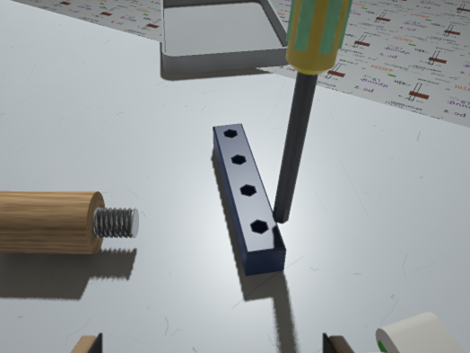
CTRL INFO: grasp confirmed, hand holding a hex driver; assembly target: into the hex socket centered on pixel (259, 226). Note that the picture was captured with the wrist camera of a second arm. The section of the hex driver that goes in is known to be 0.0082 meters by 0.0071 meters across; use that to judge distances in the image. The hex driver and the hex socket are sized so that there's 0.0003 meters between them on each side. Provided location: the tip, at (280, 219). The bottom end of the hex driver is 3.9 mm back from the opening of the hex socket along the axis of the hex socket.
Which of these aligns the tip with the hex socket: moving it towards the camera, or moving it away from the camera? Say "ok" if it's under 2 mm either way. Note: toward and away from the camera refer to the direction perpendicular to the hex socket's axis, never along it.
Towards
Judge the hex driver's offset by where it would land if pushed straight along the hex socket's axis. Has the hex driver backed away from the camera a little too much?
Yes
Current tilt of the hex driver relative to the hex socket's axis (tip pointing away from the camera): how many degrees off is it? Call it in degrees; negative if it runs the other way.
-4
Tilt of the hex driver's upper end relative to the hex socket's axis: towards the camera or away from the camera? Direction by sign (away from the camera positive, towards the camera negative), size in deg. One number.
4
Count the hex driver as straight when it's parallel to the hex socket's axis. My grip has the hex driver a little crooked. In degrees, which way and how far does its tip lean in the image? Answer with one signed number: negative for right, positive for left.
4°
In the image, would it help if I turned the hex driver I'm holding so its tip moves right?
Yes
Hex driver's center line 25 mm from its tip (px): (287, 180)
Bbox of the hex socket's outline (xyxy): [251, 220, 267, 233]
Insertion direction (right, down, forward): [0.03, 0.78, 0.62]
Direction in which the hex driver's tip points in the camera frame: [-0.05, 0.82, 0.58]
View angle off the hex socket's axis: 41 deg
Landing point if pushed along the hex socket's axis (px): (279, 224)
